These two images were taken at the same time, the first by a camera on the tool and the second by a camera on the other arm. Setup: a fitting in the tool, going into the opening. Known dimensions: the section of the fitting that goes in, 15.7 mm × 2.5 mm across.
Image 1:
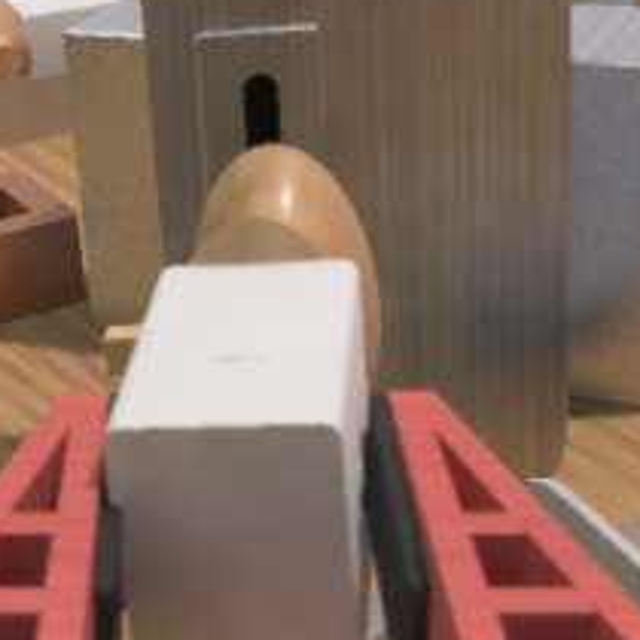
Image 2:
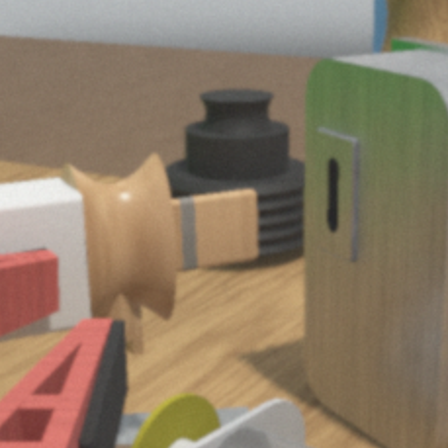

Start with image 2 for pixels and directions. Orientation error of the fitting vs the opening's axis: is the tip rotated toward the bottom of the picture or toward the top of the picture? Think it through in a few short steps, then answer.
Tip at (254, 224)
30 mm back along its center line: (121, 244)
If it were straight, that would be at (127, 247)
The difference has a component of 4.1 px toward the top of the picture
At about 4.93 px/mm, that's 4.1 / 4.93 = 0.8 mm
Its rear end leans asin(0.8 / 30) = 2° that way, so its tip points toward the bottom of the picture
=> Down

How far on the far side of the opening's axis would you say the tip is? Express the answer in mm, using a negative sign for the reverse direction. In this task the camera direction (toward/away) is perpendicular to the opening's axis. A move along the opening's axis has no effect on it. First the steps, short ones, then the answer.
Image 2: tip at (254, 224), opening at (332, 195)
Image 1: tip at (301, 228), opening at (263, 142)
Let g be the gap along the axis, d the offset away from image 2's camera, and s the offset downward in image 2
s ≈ 3.4 mm
In image 2 it looks 17.6 mm out along the axis: 0.83 g + 0.56 d = 17.6
In image 1 it looks 3.7 mm across the axis (right is positive): -0.94 d + 0.33 s = 3.7
Solving: g = 23.1 mm, d = -2.7 mm
=> -2.7

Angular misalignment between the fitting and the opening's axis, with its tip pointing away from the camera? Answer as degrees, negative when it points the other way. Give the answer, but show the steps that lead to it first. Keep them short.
If it were straight, the fitting would be seen about 61° from end-on
It's seen about 67° from end-on
Its rear end leans 67 - 61 = 6° further from the camera, so its tip points nearer to the camera
=> -6

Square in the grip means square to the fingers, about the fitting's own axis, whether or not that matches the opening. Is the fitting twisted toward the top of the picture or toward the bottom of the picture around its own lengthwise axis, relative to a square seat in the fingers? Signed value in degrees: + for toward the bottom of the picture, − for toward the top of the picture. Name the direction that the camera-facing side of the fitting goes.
-6
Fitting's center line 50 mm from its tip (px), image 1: (259, 454)
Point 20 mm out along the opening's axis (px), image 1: (266, 201)
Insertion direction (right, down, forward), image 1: [0.03, -0.40, 0.92]
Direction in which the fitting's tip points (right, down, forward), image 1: [0.13, -0.41, 0.90]
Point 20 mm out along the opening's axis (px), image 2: (257, 208)
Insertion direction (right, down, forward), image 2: [0.85, -0.16, 0.50]
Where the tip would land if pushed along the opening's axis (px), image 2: (342, 208)
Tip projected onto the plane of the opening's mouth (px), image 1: (294, 157)
